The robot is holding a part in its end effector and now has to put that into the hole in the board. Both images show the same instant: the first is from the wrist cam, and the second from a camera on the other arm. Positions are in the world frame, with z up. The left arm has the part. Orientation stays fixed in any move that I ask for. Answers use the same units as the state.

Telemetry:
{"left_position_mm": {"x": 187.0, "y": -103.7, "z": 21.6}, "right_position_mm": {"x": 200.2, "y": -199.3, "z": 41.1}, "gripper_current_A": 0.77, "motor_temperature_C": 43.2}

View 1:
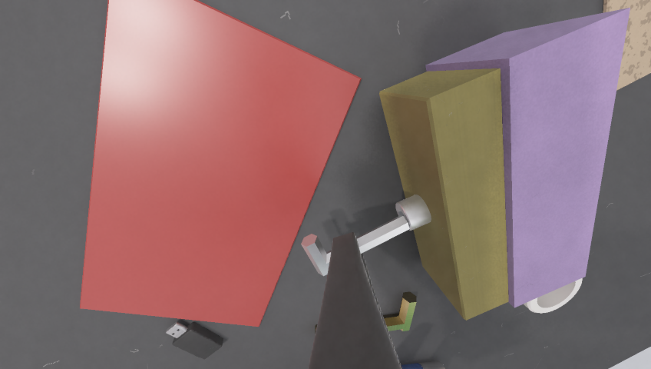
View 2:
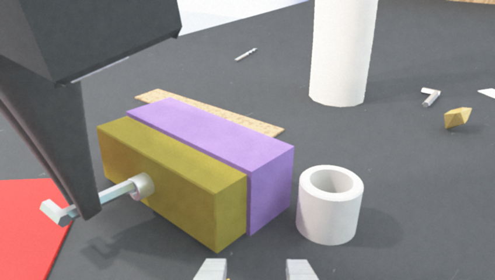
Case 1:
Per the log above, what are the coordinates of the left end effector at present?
{"x": 187.0, "y": -103.7, "z": 21.6}
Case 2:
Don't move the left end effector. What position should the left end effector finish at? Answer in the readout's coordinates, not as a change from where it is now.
{"x": 187.0, "y": -103.7, "z": 21.6}
